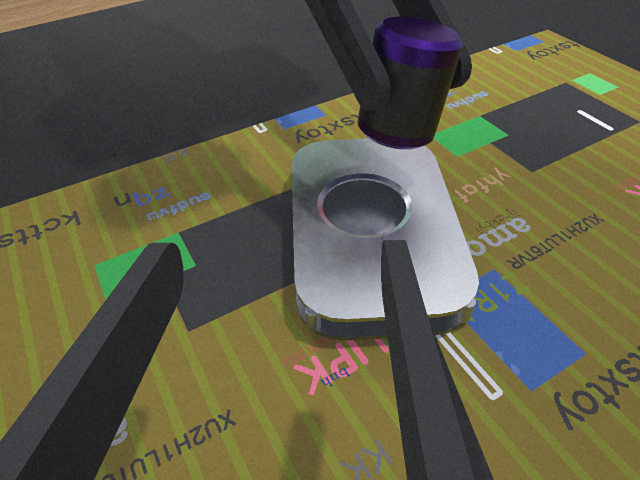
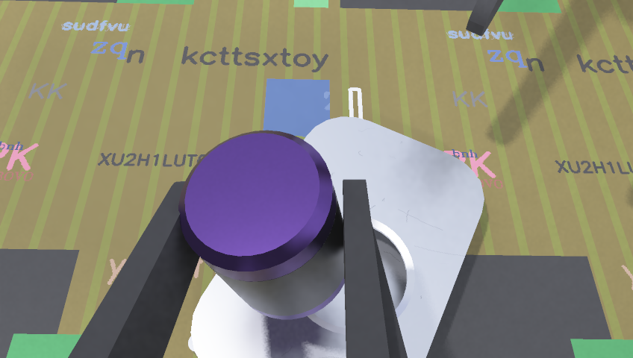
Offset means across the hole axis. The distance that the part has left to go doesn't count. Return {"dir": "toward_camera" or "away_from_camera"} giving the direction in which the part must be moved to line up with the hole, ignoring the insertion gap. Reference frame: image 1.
{"dir": "toward_camera"}

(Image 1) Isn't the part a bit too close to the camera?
No

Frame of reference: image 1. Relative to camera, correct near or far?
Near

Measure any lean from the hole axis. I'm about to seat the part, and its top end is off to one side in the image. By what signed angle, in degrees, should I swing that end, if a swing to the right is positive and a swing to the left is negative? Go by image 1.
-7°

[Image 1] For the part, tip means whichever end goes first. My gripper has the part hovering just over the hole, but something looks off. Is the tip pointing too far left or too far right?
Too far left.

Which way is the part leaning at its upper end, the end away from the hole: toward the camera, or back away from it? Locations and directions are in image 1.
Back away from it

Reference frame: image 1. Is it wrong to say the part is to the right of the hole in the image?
No

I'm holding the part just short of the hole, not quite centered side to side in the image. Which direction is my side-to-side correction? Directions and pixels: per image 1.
Leftward.
